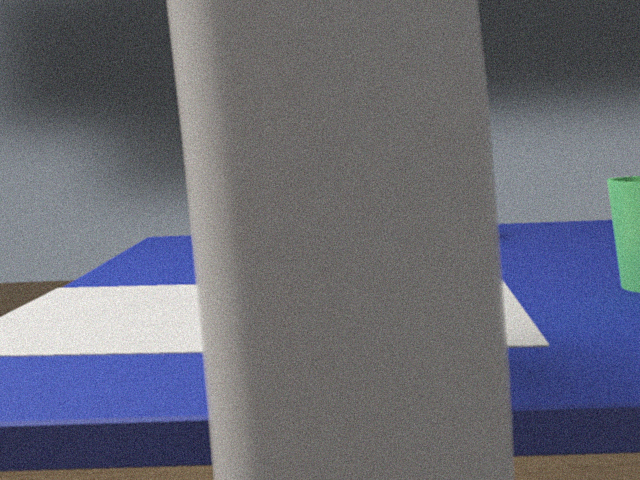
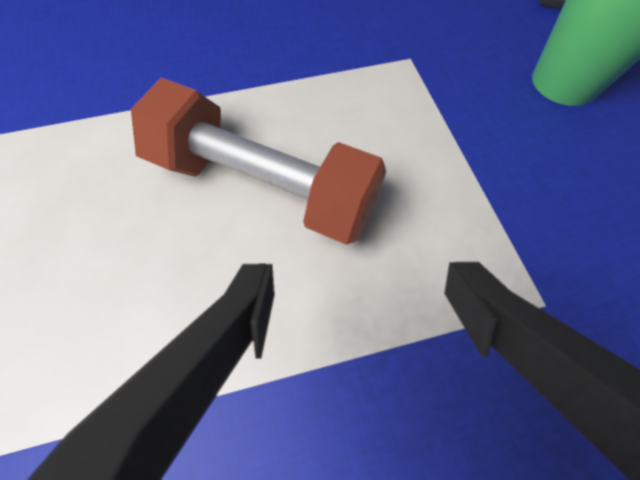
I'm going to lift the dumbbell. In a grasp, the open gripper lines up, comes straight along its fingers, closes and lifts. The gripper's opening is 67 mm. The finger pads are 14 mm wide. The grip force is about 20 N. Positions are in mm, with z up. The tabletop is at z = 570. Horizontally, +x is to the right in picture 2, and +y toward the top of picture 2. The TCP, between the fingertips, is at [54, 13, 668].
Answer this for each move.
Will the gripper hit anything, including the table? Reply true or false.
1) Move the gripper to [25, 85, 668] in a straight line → false
